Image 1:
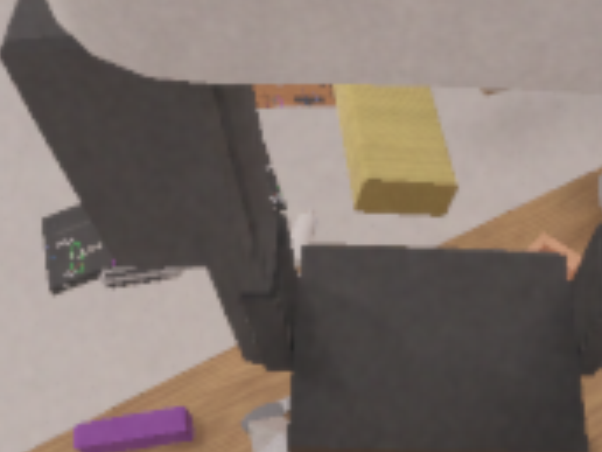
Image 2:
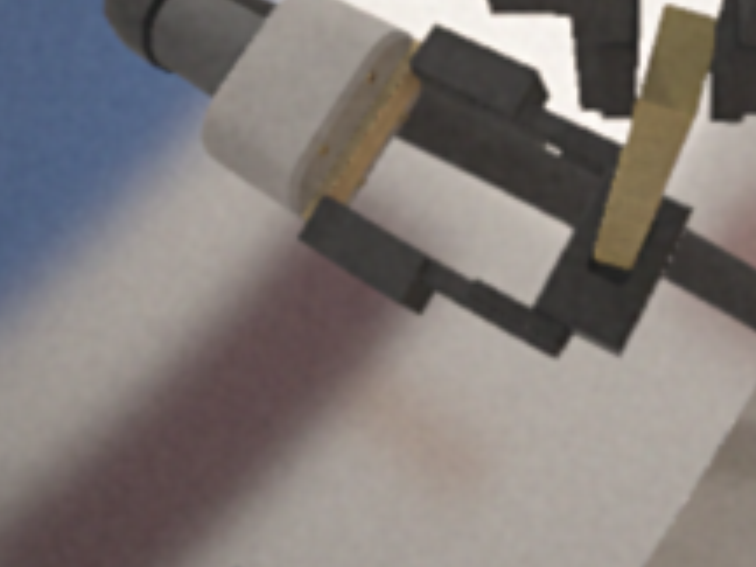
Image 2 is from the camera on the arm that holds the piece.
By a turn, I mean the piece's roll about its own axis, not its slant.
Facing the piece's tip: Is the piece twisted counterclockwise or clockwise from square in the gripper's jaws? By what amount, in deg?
13° counterclockwise
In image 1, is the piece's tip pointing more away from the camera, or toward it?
Toward
